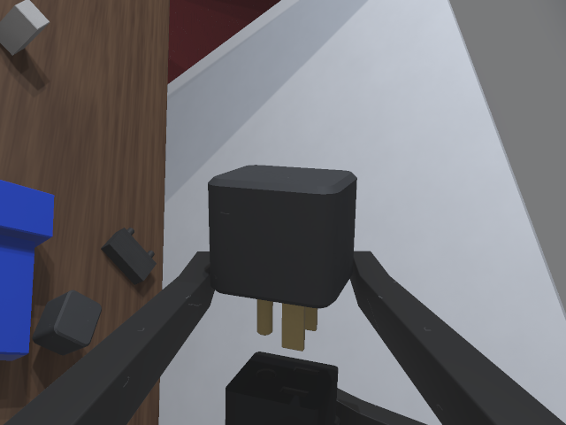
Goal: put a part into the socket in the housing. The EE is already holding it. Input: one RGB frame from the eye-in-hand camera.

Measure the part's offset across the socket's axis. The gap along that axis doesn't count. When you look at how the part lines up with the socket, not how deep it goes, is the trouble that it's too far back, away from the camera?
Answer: No

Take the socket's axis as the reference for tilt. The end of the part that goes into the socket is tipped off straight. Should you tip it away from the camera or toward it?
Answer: toward

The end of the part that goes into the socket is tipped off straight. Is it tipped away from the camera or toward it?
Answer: away

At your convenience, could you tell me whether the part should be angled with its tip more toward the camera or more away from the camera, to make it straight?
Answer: Toward

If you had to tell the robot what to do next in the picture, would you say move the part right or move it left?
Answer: I'd say move it right.
